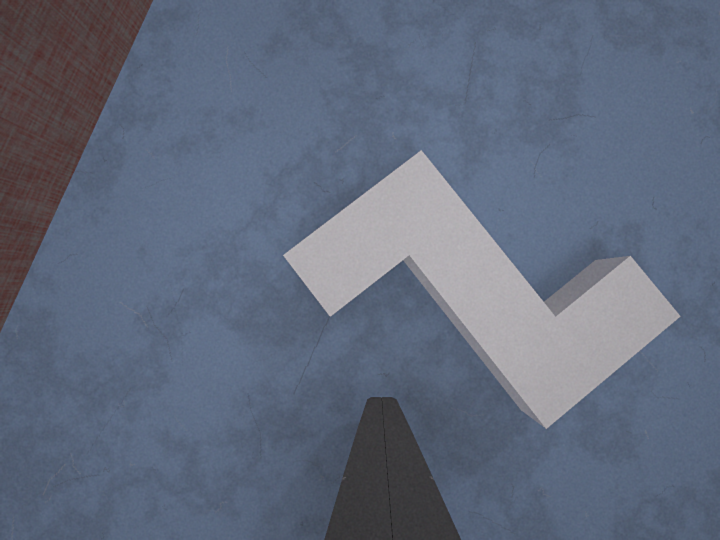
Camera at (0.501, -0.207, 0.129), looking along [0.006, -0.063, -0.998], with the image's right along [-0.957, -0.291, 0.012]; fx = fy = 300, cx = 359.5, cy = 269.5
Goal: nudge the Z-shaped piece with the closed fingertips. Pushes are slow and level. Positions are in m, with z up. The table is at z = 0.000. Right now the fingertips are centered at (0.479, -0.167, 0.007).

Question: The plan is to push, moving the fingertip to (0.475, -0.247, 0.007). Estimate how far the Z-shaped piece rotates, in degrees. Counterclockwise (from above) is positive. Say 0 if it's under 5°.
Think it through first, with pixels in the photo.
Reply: The push goes from (381, 400) to (446, 213).
In the photo, it goes mostly up.
The center of mass is at (473, 286).
The push's line passes left of the center of mass.
Pushing up, left of the center of mass, turns it clockwise.
Answer: -24
